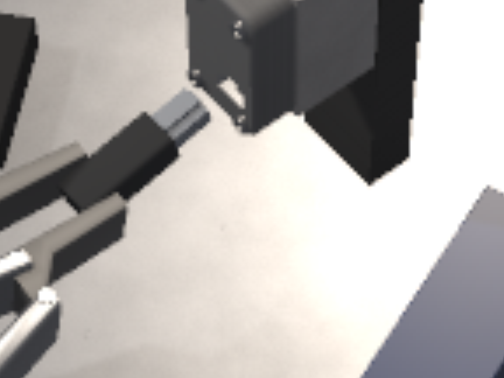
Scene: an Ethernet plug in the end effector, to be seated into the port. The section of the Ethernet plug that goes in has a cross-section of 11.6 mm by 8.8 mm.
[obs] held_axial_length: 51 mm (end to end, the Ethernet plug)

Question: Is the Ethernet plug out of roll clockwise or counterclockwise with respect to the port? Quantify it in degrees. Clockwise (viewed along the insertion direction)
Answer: Unclear from this view: probably between 16.0° clockwise and 28.0° counterclockwise. I'd look again from closer, or from another side.
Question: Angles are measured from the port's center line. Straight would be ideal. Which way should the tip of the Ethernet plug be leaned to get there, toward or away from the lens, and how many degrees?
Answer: Away from the lens, 6.7°
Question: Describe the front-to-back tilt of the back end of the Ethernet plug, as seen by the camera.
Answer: Leaning away from the camera
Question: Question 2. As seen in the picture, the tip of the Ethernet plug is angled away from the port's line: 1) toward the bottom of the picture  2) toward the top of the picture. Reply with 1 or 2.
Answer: 2
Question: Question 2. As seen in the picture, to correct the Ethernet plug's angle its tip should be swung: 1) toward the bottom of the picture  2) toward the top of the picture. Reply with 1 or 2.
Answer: 1
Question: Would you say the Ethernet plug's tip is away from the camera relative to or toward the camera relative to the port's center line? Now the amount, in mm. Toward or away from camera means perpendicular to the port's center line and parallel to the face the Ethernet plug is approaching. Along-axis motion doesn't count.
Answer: Unclear from this view: probably between 10.0 mm away and 23.0 mm away. I'd look again from closer, or from another side.
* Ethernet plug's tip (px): (198, 104)
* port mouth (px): (230, 90)
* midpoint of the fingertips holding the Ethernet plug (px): (100, 189)
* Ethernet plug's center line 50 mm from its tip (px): (76, 205)
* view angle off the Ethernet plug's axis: 77.4°
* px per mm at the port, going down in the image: 3.2
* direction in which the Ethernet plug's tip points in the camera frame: [0.75, -0.62, 0.24]
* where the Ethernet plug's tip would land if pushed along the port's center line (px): (214, 93)
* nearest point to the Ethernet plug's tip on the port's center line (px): (214, 101)
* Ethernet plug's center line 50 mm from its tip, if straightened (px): (69, 188)
